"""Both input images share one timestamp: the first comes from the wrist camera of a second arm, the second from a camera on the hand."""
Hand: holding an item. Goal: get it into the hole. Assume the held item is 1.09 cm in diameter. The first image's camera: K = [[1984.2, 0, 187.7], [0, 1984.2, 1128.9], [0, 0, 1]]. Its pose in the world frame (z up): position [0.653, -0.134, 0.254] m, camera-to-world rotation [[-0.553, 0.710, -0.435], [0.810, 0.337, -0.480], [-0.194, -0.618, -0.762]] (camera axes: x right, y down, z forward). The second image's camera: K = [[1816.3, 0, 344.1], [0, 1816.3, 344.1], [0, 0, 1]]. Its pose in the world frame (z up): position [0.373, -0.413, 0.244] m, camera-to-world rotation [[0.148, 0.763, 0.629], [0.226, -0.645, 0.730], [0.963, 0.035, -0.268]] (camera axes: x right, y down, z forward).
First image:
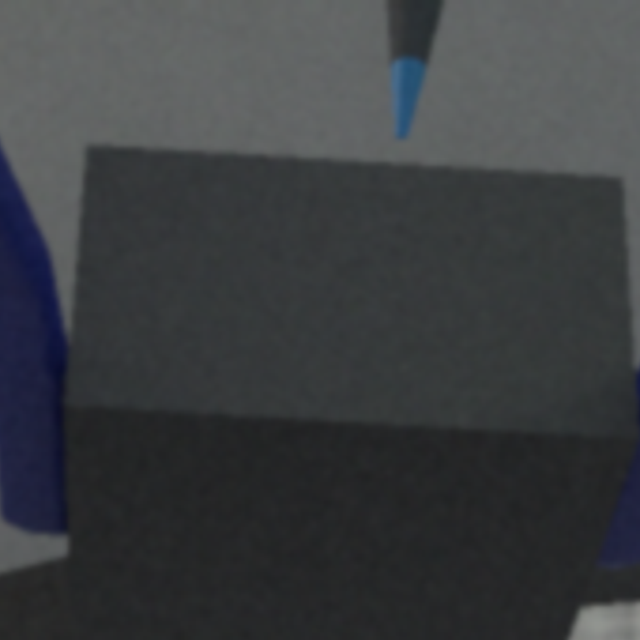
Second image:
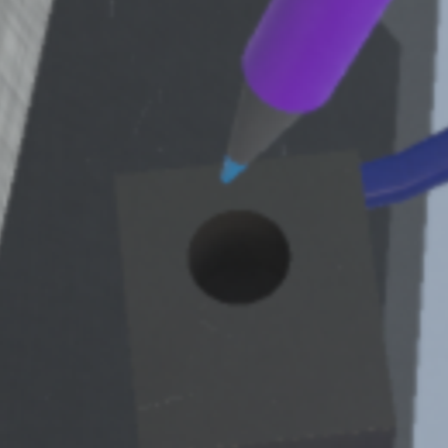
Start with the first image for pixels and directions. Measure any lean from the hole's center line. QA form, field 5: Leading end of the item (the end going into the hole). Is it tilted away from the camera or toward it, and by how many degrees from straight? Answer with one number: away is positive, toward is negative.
18.5°

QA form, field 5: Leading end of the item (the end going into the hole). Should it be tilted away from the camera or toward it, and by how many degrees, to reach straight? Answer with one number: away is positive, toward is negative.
-18.5°

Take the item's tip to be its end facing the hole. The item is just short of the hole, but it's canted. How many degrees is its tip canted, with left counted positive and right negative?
+5.4°

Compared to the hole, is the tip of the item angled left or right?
Left.
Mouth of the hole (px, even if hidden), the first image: (403, 346)
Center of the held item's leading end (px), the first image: (401, 136)
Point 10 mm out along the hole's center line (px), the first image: (403, 259)
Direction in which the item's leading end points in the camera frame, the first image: [-0.10, 0.99, -0.07]
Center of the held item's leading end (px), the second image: (225, 178)
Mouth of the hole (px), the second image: (239, 256)
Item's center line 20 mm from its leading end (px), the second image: (273, 97)
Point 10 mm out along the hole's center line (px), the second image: (236, 228)
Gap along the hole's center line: 26.0 mm
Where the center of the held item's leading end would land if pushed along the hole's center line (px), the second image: (233, 257)
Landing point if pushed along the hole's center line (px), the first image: (402, 353)
